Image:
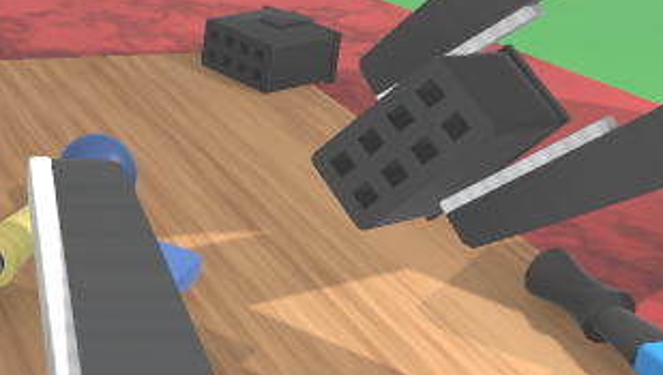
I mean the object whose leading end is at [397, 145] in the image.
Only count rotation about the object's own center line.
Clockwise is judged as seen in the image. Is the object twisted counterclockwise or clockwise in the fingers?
counterclockwise
